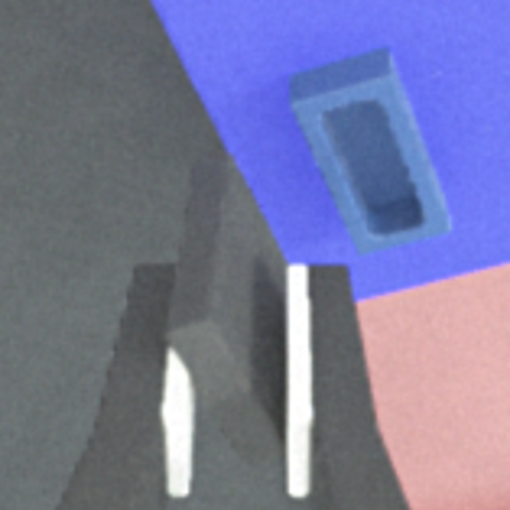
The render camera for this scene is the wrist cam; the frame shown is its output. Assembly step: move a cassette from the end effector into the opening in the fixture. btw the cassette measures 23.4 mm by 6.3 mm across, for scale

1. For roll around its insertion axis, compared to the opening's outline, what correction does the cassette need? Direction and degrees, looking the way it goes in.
Clockwise 3°
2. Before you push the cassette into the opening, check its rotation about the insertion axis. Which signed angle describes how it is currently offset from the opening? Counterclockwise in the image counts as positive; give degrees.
+3°
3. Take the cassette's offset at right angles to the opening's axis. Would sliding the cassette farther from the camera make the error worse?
Yes
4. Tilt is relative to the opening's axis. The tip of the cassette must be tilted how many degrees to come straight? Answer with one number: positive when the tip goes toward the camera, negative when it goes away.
+7°
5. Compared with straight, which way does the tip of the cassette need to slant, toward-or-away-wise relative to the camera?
Toward the camera
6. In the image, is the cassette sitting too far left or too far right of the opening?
Left
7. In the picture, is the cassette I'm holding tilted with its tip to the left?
No
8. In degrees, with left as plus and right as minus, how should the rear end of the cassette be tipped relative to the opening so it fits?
-2°
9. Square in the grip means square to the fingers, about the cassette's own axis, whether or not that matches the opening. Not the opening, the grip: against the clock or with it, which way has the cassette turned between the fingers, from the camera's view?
against
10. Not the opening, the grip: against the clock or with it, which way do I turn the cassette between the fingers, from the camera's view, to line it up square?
with
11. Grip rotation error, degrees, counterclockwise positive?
+23°
